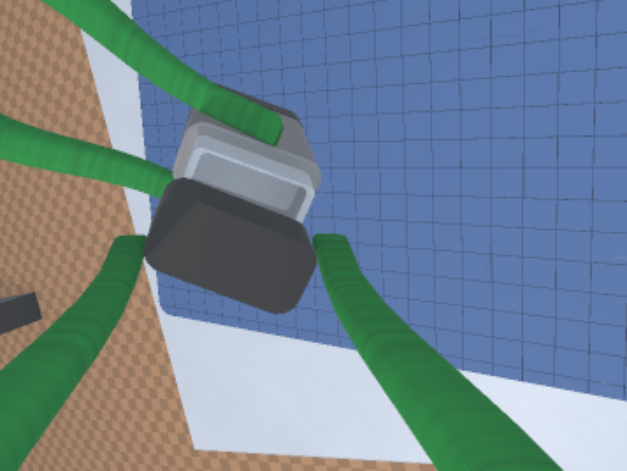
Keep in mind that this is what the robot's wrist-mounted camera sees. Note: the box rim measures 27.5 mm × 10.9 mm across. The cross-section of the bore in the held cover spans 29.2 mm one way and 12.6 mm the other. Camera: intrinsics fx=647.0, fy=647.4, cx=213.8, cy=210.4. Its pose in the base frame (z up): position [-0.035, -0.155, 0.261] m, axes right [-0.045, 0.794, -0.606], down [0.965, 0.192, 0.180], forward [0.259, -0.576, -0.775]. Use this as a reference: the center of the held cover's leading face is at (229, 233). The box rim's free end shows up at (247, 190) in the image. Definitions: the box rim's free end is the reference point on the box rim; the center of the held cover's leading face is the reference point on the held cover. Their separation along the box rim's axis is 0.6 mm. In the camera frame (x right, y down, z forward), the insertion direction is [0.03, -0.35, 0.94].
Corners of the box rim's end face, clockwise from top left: (195, 145), (317, 189), (297, 233), (178, 191)
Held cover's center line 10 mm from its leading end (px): (230, 250)
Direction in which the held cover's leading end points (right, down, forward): [0.00, -0.33, 0.94]
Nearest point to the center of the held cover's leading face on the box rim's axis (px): (247, 191)
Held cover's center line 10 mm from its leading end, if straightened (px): (228, 251)
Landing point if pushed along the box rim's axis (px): (229, 232)

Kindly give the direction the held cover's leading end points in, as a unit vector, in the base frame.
[-0.07, -0.61, -0.79]

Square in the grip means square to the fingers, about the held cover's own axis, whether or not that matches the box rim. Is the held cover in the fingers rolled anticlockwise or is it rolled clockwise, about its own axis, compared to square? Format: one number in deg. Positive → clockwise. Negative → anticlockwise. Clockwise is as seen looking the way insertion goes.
23

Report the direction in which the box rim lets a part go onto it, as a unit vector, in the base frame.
[-0.10, -0.58, -0.81]

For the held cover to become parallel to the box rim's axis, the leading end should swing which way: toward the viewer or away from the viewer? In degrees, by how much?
Toward, 1 deg

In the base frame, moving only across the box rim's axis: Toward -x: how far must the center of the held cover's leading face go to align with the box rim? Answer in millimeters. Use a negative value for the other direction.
10

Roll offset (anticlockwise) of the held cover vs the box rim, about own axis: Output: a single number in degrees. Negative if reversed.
-2

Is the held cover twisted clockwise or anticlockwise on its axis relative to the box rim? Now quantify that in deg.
Clockwise, 2 deg

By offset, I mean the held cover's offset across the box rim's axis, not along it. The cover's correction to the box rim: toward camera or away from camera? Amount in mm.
Toward camera, 10 mm.

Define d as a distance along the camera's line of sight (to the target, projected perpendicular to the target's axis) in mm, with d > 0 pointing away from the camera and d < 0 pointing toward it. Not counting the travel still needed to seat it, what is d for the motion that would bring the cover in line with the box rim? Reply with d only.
-10

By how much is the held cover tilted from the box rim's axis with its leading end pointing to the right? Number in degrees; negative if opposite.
-2
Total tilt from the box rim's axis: 2 deg
